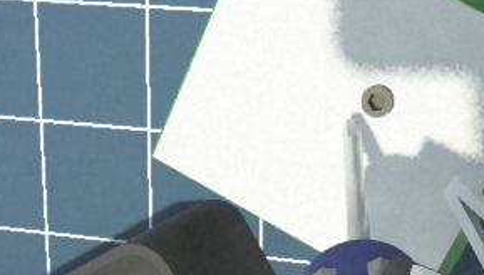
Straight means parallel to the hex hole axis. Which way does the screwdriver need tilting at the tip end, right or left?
Right
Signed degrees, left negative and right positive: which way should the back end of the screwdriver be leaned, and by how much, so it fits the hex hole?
-15°
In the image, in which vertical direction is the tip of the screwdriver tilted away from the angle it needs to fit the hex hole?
Up
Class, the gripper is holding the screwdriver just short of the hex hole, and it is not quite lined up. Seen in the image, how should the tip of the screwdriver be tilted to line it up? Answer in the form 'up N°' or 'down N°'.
down 13°
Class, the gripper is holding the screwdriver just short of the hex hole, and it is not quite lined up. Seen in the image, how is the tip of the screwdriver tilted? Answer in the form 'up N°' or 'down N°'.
up 13°
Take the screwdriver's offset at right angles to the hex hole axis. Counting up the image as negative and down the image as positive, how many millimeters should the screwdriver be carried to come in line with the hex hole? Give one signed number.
-4.2 mm
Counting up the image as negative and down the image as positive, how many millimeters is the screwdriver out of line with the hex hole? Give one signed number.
+4.2 mm
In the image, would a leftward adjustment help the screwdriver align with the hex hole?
No
